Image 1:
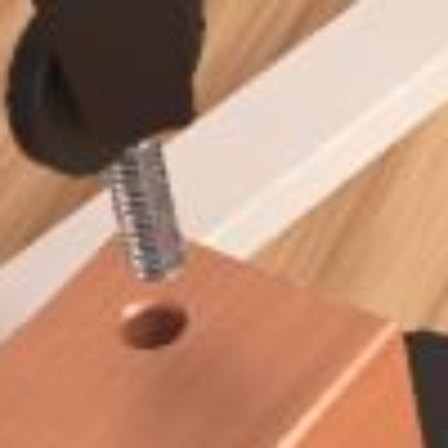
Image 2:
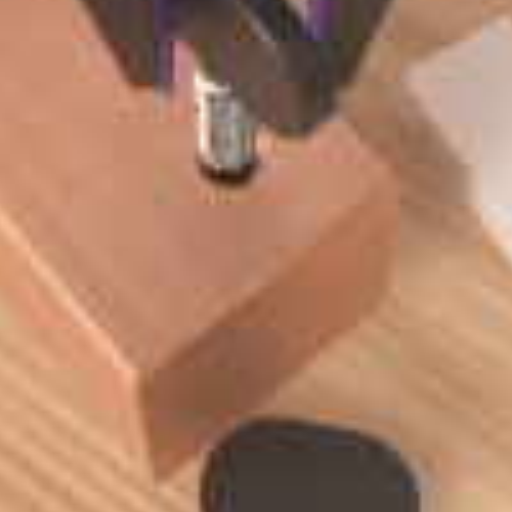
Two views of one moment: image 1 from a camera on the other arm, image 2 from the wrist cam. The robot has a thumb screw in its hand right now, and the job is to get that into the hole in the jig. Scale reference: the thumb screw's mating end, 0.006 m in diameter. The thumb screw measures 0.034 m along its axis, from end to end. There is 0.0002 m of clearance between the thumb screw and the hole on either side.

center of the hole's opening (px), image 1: (151, 323)
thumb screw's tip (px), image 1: (157, 264)
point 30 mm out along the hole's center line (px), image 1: (84, 95)
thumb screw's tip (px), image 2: (227, 141)
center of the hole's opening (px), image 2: (231, 157)
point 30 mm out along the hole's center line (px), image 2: (223, 3)
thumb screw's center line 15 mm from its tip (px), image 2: (228, 71)
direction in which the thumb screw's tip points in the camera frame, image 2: [-0.03, 0.50, 0.87]
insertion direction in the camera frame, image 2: [0.00, 0.53, 0.85]
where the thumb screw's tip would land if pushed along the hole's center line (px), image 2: (229, 176)
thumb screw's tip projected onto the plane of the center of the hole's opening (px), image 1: (173, 318)
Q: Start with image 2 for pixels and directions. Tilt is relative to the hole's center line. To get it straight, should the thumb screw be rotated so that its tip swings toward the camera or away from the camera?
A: Toward the camera
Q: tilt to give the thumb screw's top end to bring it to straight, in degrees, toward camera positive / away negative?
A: -2°
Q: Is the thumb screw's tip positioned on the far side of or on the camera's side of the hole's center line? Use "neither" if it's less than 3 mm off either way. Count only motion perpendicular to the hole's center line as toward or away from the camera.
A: neither
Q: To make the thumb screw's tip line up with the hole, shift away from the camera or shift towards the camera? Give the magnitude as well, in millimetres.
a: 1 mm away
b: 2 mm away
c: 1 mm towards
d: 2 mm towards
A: b
